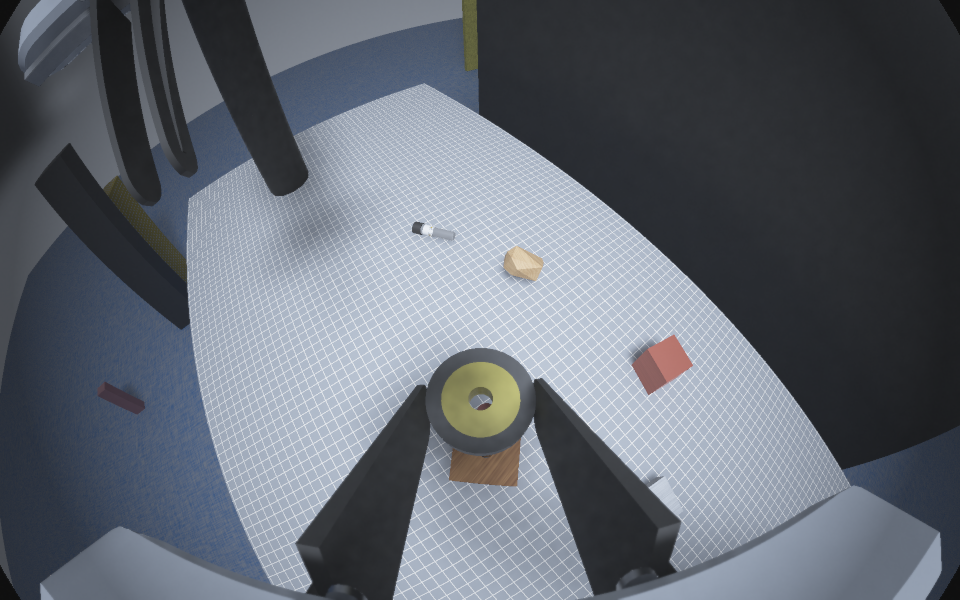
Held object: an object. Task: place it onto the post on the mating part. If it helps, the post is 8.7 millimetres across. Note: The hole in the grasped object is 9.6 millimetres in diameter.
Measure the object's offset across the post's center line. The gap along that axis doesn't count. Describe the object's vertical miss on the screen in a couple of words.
Too far up

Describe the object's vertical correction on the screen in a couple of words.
Move it down

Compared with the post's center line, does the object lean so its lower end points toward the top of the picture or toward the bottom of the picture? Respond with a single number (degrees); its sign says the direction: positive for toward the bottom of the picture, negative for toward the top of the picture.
0

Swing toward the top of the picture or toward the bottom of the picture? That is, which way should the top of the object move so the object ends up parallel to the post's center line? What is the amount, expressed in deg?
0°

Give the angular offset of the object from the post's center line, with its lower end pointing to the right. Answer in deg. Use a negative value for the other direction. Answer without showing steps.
0

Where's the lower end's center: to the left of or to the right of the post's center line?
left

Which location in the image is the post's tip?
[486, 412]

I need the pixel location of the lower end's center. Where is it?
[481, 405]

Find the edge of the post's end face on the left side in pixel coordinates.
[476, 412]

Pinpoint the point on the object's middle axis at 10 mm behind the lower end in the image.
[480, 399]

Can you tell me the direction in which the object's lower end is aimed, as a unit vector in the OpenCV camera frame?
[0.02, 0.52, 0.85]

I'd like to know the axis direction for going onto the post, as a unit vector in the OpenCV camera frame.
[0.02, 0.52, 0.85]

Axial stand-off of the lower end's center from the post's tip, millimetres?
Can't tell exactly from nearly end-on: roughly 0 to 5 mm. A look from the side would help.

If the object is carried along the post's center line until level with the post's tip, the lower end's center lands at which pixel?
[481, 406]
